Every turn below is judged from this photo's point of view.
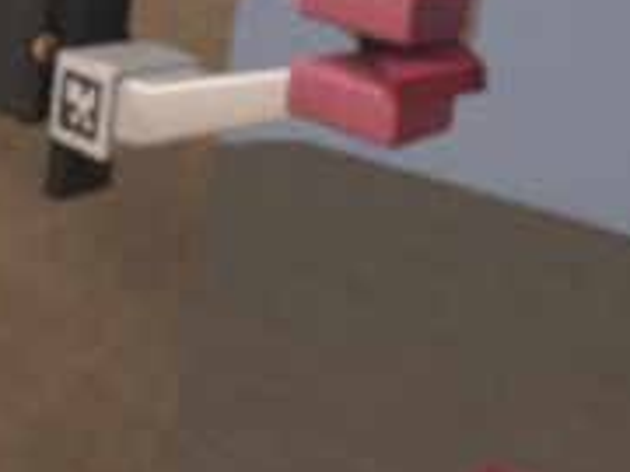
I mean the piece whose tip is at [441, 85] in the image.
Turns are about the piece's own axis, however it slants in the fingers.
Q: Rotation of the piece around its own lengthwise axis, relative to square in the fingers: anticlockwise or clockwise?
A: Anticlockwise

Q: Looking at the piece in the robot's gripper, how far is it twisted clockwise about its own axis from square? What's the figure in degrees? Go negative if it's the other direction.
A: -15
